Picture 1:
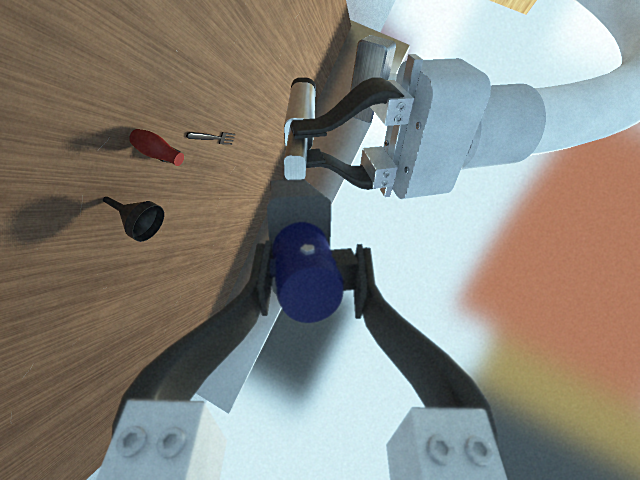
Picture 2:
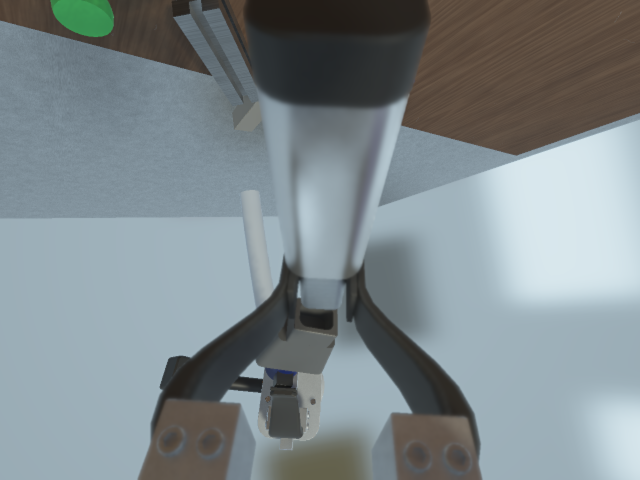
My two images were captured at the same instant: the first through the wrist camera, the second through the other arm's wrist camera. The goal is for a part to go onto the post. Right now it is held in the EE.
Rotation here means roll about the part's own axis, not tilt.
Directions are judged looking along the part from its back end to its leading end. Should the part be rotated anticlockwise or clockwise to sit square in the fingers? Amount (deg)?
Clockwise, 2°
